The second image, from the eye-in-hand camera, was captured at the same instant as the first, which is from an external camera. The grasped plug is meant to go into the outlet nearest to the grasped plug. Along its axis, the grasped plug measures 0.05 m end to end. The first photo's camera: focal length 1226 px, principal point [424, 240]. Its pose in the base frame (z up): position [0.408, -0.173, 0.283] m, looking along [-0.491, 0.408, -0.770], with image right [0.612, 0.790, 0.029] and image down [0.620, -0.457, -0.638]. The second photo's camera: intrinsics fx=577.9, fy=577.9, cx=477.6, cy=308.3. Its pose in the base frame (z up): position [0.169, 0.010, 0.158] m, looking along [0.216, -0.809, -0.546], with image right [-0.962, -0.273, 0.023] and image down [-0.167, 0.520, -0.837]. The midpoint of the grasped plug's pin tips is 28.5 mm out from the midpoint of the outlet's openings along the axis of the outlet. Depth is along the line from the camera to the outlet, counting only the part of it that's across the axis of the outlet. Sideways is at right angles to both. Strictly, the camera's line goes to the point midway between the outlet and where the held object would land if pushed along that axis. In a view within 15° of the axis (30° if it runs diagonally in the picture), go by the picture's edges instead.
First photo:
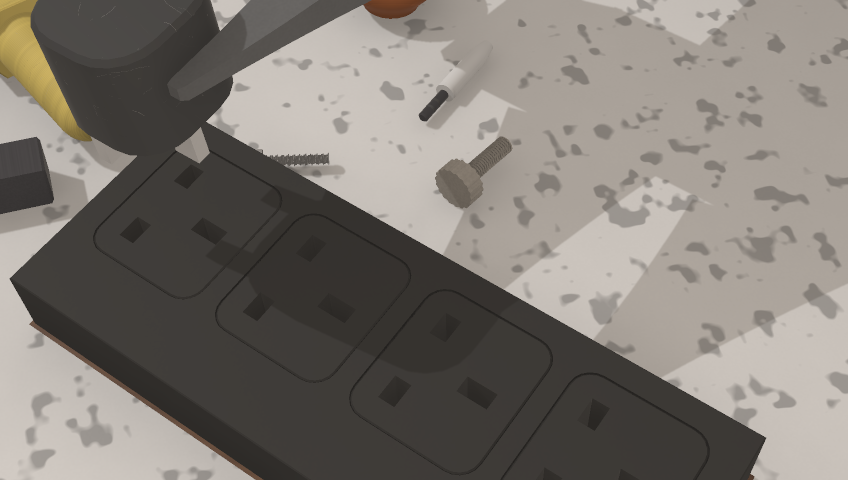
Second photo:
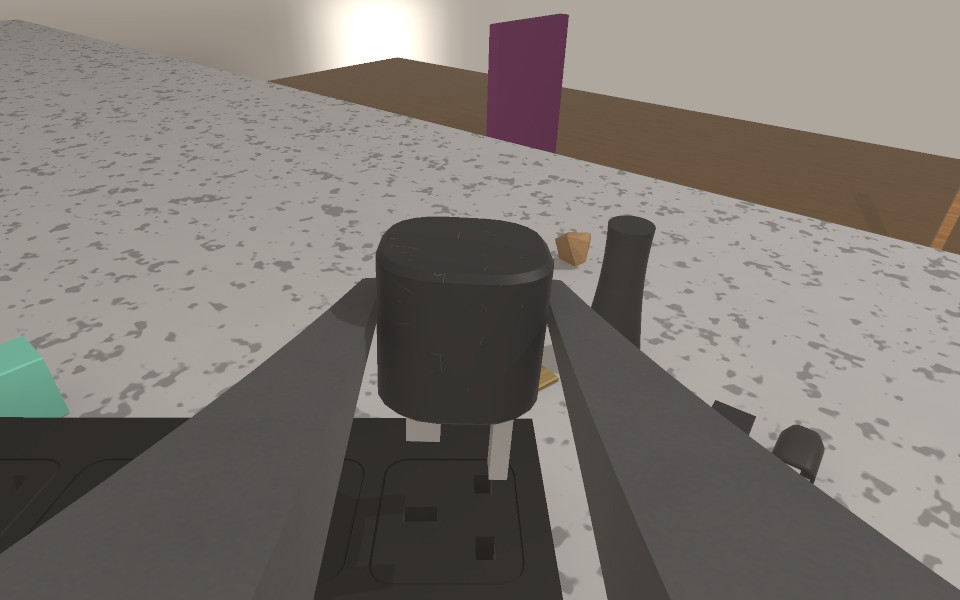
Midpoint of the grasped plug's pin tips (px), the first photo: [171, 140]
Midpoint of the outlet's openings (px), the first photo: [188, 218]
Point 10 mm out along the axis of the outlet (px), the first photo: [181, 196]
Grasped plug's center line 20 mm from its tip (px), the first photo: [151, 88]
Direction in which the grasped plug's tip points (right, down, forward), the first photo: [0.08, 0.57, 0.82]
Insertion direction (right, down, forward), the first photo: [0.03, 0.57, 0.82]
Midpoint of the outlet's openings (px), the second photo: [448, 514]
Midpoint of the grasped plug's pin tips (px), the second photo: [454, 438]
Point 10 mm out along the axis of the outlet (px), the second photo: [448, 485]
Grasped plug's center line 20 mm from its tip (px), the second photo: [458, 367]
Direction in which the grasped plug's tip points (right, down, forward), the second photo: [-0.06, 0.90, 0.43]
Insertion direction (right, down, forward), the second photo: [-0.02, 0.89, 0.45]
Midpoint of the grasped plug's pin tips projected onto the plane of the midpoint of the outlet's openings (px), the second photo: [454, 524]
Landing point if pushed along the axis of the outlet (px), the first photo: [192, 206]
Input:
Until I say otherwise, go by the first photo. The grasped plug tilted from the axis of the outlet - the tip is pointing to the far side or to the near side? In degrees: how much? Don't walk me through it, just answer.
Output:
1° to the near side
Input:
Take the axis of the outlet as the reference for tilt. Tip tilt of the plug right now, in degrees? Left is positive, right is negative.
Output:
-2°
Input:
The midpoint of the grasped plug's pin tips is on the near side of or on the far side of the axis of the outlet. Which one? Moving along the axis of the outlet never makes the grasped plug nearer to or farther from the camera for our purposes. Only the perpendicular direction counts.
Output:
Far side
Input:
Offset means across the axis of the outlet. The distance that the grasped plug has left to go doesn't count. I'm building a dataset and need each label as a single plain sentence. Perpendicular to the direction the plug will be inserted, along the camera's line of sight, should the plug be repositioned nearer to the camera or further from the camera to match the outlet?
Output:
It should be repositioned nearer to the camera.
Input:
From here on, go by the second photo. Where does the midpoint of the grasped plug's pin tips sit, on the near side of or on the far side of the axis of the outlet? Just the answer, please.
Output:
Near side
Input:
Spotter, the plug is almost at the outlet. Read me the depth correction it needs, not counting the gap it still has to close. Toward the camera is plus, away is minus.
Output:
-3.6 mm
